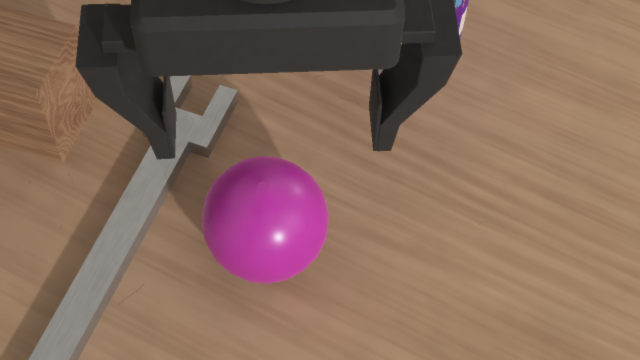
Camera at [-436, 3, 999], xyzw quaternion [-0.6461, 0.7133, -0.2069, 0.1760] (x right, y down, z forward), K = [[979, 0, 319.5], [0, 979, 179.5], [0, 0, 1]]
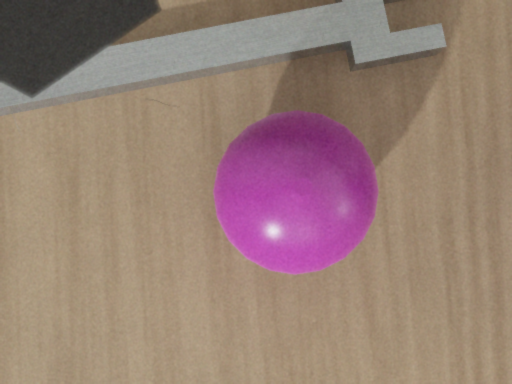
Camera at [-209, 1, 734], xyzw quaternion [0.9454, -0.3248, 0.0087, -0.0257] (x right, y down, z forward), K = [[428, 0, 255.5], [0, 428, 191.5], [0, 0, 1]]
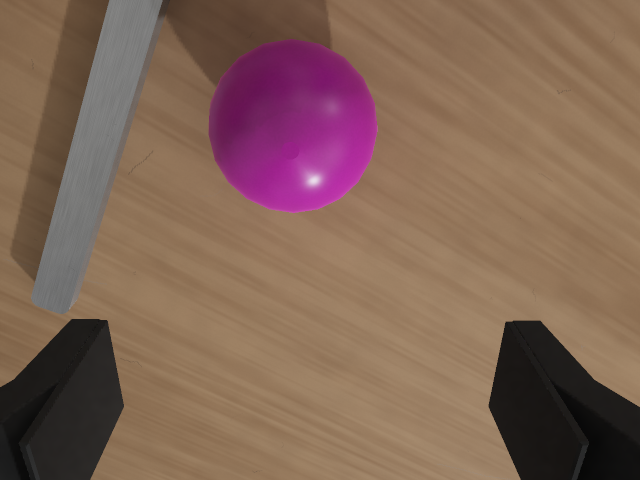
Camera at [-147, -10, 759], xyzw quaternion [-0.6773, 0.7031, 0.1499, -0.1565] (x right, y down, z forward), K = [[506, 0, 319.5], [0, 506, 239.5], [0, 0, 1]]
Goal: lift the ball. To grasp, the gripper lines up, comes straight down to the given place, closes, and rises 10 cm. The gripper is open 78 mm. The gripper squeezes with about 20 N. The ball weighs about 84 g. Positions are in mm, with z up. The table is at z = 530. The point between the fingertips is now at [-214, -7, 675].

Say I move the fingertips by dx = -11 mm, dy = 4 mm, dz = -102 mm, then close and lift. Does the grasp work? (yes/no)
no

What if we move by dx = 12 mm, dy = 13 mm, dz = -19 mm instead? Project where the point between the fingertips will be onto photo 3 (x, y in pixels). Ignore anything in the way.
[247, 270]

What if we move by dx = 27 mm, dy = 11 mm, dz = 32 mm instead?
[207, 359]
